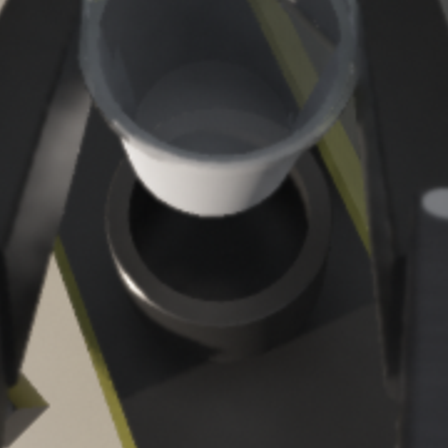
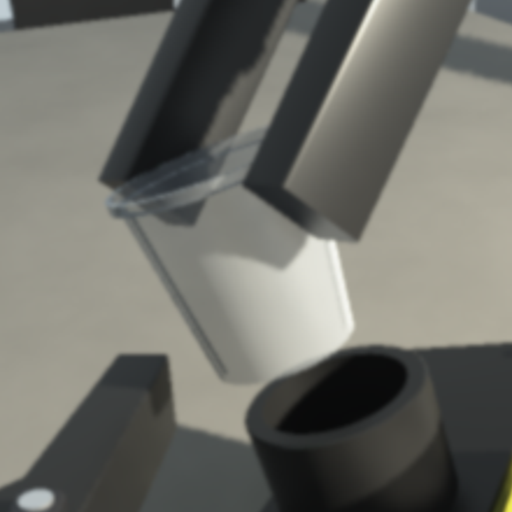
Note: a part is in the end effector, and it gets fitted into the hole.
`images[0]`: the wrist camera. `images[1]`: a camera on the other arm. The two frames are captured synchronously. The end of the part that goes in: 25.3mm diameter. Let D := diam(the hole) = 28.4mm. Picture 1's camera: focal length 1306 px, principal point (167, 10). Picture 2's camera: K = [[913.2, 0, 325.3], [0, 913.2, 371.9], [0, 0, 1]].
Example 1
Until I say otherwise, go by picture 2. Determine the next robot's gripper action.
Tilt the part's rear end 2 degrees right and 3 degrees toward the camera, pivoting on its leading end. Shift the part 6 mm right and 5 mm away from the camera. Then push it straight in.
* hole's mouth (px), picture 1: (218, 211)
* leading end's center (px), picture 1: (211, 134)
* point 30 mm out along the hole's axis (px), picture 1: (212, 142)
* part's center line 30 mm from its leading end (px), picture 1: (218, 49)
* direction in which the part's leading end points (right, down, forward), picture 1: [0.00, 0.45, 0.89]
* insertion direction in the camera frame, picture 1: [0.06, 0.45, 0.89]
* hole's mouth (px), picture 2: (334, 391)
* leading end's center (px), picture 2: (284, 347)
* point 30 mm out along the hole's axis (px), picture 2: (284, 245)
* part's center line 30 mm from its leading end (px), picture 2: (220, 187)
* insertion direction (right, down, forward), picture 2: [0.29, 0.85, 0.44]
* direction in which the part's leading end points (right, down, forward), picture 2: [0.33, 0.86, 0.39]
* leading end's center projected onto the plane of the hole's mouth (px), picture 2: (308, 413)
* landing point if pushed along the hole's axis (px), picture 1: (214, 166)
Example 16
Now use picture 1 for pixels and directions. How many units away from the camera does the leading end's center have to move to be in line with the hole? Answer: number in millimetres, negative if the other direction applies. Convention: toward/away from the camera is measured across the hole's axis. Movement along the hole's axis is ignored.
-8
